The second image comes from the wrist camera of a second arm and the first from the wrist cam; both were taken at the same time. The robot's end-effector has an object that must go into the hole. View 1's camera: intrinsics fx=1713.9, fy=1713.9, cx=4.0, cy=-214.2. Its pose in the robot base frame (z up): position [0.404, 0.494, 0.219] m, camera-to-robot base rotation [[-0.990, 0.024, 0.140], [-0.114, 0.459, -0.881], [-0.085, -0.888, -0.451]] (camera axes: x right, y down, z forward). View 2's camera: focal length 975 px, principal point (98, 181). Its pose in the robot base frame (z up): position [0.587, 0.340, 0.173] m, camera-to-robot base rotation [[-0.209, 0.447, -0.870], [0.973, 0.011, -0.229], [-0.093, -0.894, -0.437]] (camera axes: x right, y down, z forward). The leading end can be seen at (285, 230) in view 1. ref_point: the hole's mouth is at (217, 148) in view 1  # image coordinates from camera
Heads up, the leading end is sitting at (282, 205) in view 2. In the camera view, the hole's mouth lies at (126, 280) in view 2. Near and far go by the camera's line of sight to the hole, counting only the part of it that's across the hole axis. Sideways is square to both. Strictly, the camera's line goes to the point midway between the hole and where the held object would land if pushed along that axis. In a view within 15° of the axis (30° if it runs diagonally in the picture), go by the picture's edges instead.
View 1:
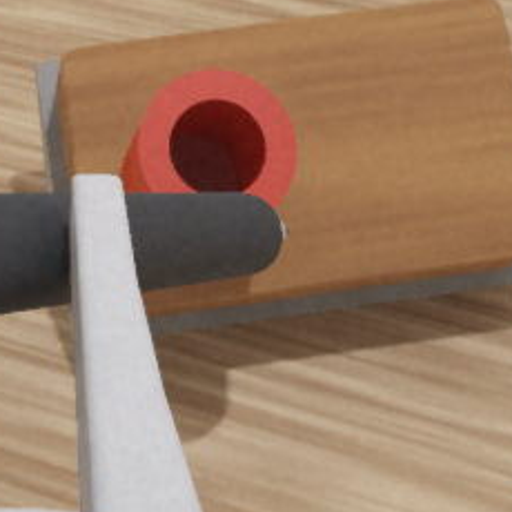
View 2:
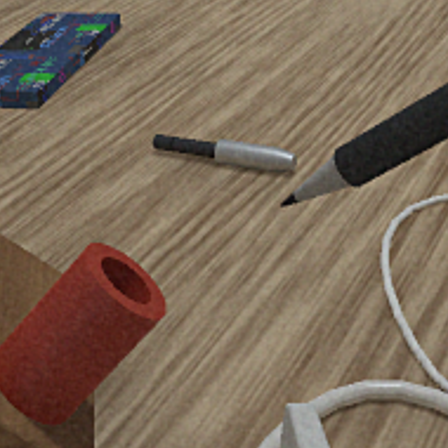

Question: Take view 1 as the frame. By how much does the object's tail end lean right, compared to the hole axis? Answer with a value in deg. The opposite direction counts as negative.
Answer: -24
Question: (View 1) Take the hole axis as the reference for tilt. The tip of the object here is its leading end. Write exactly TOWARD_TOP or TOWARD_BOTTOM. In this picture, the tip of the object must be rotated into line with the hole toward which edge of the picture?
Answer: TOWARD_BOTTOM
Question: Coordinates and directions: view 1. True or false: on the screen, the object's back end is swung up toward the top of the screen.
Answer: False
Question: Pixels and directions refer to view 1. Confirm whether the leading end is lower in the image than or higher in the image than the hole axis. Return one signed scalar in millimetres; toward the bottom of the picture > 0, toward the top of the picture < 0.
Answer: 15
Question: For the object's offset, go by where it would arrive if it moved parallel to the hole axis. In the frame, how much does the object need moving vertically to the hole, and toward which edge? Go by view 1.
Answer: 15 mm, toward the top edge
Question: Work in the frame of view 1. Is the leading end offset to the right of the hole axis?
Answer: yes
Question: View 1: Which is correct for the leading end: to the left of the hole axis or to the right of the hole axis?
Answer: right
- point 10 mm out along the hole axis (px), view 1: (226, 136)
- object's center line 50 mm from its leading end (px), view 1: (152, 241)
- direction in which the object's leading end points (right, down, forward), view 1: [0.40, 0.21, 0.89]
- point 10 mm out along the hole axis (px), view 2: (154, 248)
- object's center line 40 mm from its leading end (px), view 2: (438, 116)
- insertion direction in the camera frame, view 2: [-0.61, 0.72, 0.35]
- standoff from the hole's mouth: 34 mm
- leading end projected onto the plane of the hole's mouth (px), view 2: (180, 312)
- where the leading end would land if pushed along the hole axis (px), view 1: (246, 257)
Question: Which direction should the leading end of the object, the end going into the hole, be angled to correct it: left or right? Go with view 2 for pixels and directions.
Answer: right
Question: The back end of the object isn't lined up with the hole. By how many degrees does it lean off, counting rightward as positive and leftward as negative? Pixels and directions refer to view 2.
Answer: +13°
